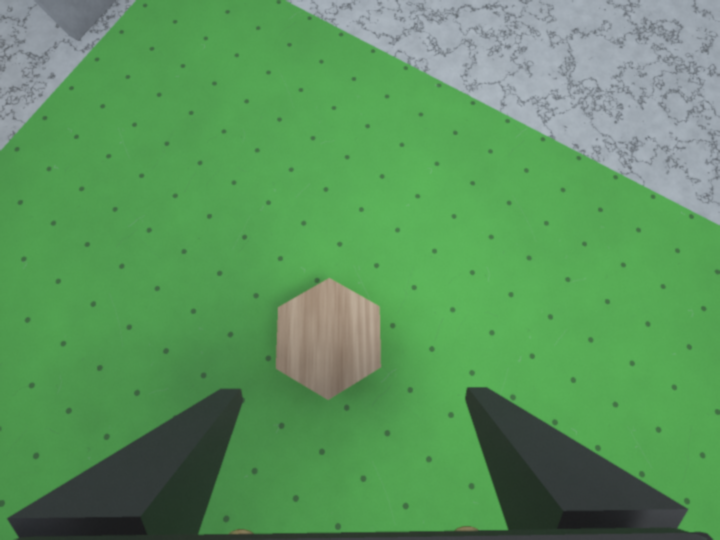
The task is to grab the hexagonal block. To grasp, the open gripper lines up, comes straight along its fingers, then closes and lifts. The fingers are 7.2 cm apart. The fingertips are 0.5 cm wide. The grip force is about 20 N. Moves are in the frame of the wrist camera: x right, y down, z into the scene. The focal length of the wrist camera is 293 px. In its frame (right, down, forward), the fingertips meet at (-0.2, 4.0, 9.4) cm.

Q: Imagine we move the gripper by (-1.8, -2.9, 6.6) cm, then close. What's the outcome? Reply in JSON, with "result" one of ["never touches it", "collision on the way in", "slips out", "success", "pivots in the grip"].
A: {"result": "slips out"}

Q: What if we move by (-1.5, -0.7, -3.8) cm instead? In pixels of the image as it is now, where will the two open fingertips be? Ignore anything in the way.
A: (82, 444) and (459, 441)

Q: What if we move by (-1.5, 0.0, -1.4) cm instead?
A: (169, 415) and (431, 413)

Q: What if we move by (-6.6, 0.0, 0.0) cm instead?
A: (36, 394) and (262, 392)

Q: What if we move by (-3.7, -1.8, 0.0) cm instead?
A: (124, 336) and (350, 336)

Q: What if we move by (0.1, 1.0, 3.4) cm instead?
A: (275, 383) and (439, 383)

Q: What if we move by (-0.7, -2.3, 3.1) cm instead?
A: (254, 310) and (422, 310)

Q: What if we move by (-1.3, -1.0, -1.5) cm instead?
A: (170, 382) and (438, 381)

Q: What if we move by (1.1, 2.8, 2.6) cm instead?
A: (295, 435) and (470, 433)
